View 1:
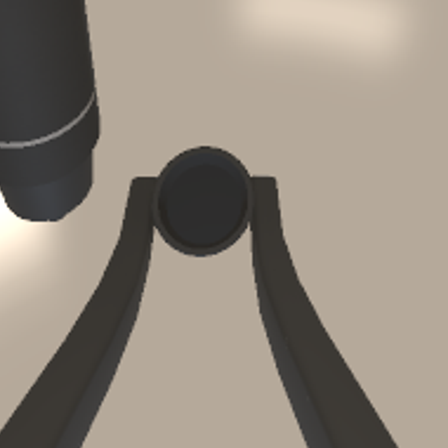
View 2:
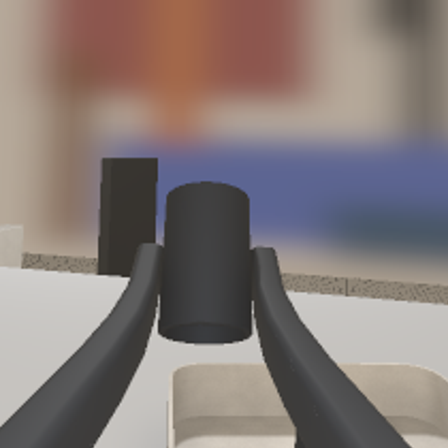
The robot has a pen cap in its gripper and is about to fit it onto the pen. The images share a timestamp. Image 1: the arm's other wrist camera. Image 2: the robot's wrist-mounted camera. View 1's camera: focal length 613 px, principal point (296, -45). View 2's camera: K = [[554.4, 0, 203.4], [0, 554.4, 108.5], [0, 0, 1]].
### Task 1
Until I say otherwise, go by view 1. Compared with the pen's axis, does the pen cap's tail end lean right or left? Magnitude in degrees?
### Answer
6° right
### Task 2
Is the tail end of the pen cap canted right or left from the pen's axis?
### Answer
Right
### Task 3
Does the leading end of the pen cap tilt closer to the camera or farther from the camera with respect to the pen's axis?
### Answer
Closer
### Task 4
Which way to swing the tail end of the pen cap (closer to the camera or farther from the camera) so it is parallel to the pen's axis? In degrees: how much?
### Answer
29° closer
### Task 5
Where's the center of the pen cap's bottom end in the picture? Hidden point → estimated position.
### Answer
(203, 199)
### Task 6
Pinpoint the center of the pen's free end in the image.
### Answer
(55, 209)
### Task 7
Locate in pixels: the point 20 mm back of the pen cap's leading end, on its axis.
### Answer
(204, 202)
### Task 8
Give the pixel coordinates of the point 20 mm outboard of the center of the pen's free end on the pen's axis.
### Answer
(68, 264)
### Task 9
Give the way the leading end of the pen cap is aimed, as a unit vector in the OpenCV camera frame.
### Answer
[0.13, -0.39, -0.91]
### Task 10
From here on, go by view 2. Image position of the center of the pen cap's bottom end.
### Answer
(205, 334)
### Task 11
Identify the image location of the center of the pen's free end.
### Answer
(333, 375)
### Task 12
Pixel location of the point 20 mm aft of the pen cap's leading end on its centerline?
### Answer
(206, 243)
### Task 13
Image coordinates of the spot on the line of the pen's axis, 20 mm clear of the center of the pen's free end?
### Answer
(333, 273)
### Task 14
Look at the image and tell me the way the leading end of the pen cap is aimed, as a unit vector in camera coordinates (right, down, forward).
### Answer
[-0.02, 0.83, -0.56]
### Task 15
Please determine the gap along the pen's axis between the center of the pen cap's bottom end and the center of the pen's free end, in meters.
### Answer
0.0056
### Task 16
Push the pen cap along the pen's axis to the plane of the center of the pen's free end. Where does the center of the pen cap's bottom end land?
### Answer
(204, 362)
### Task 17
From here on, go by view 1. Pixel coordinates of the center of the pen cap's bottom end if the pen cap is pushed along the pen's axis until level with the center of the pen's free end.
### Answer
(204, 183)
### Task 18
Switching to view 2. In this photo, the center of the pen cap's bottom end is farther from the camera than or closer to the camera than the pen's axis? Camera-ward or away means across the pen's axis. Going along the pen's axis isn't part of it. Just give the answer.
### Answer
Farther
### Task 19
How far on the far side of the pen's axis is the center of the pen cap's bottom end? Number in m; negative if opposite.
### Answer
0.0020
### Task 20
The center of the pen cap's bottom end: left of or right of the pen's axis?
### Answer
Left
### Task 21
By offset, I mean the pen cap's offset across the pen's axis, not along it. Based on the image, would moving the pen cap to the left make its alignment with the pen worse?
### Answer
Yes
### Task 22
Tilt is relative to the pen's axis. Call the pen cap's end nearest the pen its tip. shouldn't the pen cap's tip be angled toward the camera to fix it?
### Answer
no
